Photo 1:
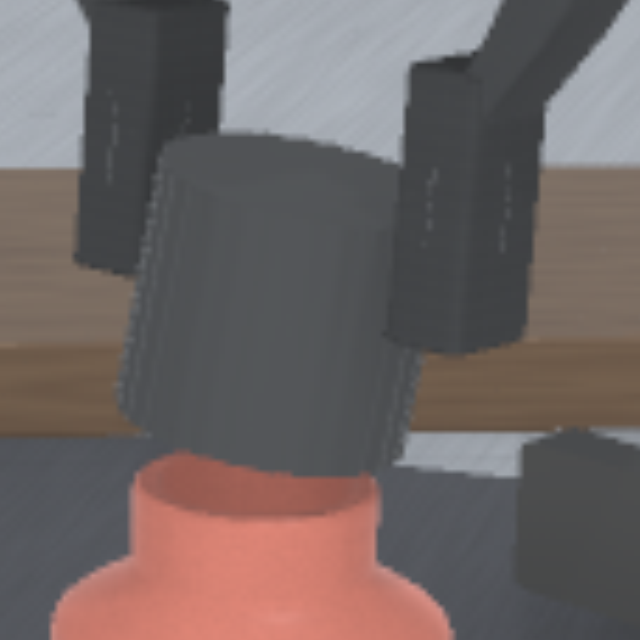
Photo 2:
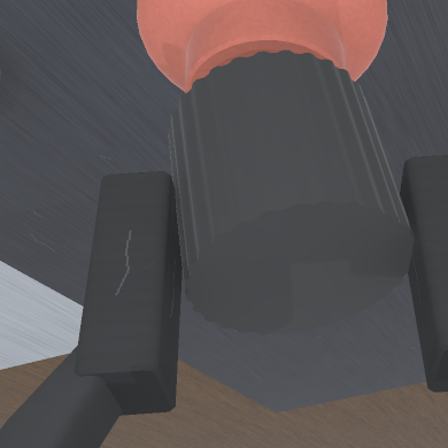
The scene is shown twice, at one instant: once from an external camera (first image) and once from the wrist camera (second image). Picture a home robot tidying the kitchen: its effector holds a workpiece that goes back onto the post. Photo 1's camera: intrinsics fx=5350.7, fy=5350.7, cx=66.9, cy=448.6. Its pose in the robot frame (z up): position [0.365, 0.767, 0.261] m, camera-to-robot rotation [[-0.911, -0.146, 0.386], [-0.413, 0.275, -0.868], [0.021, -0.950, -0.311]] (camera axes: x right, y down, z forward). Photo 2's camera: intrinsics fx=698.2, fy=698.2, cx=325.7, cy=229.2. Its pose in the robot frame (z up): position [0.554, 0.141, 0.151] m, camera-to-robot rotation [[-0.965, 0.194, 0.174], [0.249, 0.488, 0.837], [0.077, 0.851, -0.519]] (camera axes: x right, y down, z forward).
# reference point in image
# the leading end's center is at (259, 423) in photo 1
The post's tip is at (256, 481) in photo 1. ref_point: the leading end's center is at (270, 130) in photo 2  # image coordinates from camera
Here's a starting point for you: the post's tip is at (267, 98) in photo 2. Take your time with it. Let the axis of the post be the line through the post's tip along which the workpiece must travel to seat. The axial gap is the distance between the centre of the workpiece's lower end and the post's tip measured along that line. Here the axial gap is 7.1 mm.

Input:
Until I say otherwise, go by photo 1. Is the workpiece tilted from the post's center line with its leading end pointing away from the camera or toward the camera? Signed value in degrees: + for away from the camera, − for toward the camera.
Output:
1
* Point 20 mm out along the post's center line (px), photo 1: (261, 314)
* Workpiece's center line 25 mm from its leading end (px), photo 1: (300, 215)
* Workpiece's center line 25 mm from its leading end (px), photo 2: (297, 251)
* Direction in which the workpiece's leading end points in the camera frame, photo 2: [-0.21, -0.79, 0.58]
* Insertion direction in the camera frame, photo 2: [-0.08, -0.85, 0.52]
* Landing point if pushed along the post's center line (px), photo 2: (268, 99)
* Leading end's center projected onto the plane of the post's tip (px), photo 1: (257, 482)
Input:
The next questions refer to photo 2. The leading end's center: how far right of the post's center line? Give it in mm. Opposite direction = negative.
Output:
0.2
